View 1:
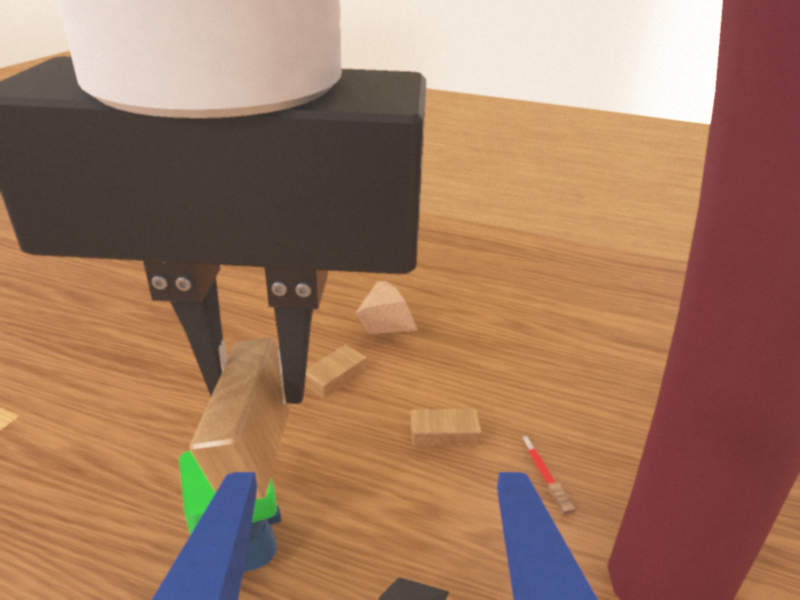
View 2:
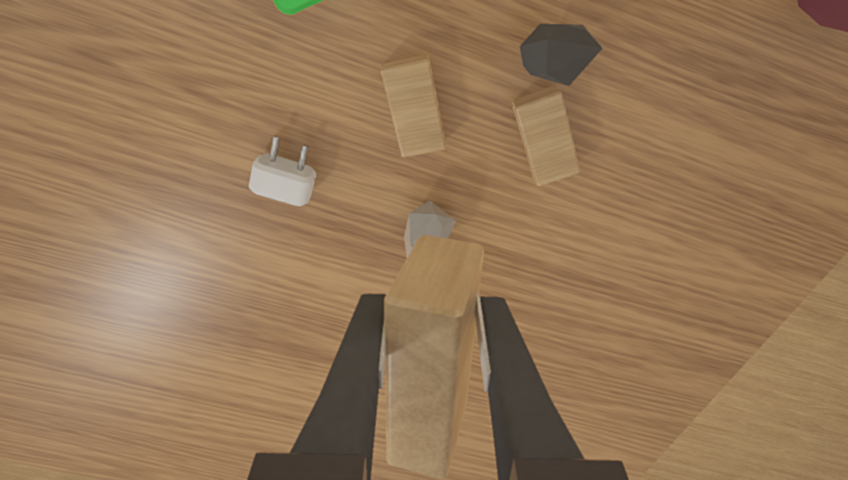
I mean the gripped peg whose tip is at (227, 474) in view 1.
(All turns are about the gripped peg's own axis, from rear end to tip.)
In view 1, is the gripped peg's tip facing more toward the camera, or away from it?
toward
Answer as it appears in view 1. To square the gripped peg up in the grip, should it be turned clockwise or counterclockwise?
clockwise
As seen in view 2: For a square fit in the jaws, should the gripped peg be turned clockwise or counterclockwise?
counterclockwise
